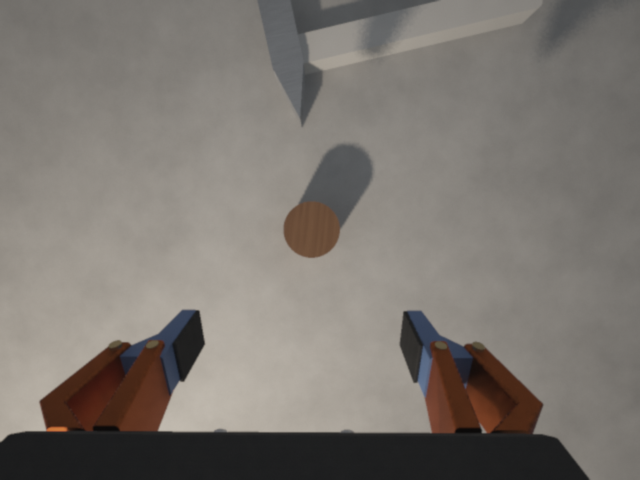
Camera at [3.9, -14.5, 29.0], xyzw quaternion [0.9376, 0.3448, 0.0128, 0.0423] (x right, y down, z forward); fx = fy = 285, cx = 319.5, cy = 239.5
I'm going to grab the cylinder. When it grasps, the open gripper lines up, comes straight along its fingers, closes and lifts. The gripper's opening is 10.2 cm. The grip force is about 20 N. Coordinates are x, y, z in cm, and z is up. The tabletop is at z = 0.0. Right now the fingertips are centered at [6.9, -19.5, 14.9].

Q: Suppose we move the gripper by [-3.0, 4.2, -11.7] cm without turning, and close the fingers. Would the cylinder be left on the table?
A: No.
